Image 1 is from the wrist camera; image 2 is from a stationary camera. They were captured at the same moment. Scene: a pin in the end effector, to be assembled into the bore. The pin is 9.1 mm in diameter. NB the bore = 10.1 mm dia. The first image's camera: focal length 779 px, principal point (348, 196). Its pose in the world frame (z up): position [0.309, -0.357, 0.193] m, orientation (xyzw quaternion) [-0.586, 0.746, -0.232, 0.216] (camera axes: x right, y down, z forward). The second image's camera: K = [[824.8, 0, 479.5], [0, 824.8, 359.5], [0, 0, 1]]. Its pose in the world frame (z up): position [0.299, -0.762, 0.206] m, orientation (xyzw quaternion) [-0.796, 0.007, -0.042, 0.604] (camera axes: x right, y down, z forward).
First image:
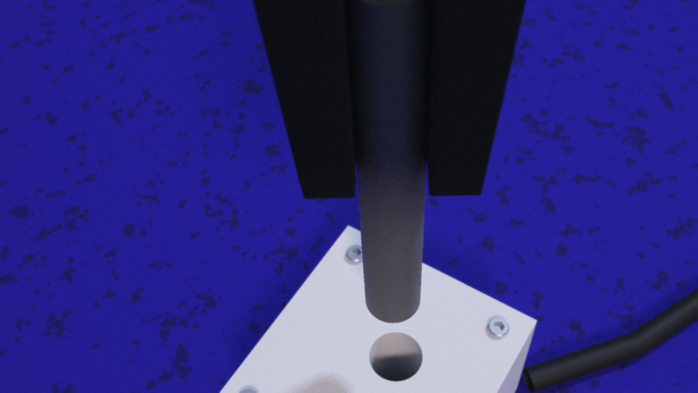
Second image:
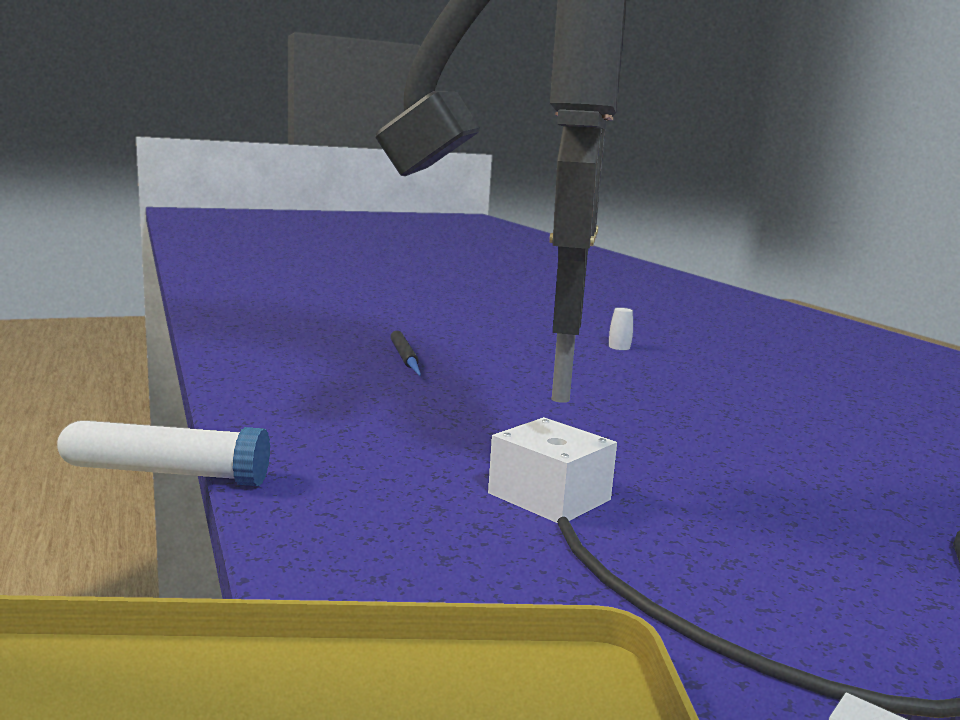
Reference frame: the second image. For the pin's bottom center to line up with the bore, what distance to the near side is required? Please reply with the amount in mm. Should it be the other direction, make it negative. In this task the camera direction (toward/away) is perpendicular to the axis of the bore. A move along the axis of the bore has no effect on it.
0.4

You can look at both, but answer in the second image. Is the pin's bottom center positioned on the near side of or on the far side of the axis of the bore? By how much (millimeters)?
0.4 mm to the far side
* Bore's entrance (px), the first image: (395, 356)
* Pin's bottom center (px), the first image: (392, 298)
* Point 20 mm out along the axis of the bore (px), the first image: (395, 304)
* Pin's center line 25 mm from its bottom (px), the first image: (391, 210)
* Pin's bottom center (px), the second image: (560, 399)
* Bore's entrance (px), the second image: (557, 441)
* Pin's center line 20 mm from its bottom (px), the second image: (563, 361)
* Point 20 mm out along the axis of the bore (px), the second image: (560, 404)
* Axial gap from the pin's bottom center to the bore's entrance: 22.3 mm
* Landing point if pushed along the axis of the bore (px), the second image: (556, 441)
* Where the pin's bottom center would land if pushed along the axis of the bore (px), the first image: (393, 357)

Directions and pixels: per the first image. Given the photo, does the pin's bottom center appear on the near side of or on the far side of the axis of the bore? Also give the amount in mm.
0.1 mm to the near side
